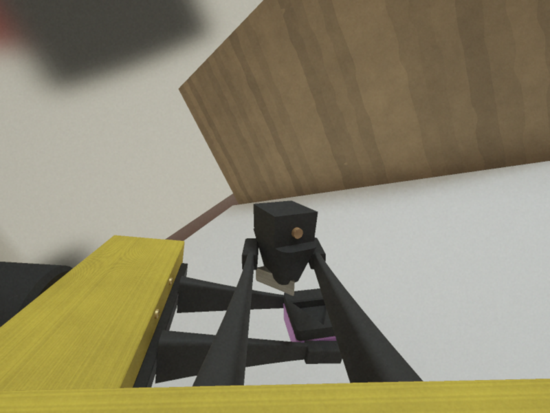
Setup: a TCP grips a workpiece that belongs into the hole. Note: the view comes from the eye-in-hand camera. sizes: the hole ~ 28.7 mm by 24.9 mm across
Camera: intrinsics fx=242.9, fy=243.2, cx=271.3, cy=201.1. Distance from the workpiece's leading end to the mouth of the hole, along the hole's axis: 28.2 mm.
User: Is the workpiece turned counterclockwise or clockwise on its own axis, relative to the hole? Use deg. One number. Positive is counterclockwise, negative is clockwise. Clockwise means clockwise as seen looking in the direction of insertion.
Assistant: 17.1

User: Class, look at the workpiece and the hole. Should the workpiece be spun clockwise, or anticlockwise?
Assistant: clockwise

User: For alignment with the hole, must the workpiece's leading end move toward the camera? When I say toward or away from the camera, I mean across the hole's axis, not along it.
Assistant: No

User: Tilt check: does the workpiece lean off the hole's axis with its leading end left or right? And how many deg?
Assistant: Left, 2.2°
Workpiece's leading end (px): (280,282)
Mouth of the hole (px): (314,306)
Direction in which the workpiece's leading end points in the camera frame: [-0.04, 0.97, 0.23]
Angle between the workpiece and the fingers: 90.2°
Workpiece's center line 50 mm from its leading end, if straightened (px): (281,208)
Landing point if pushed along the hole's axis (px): (280,319)
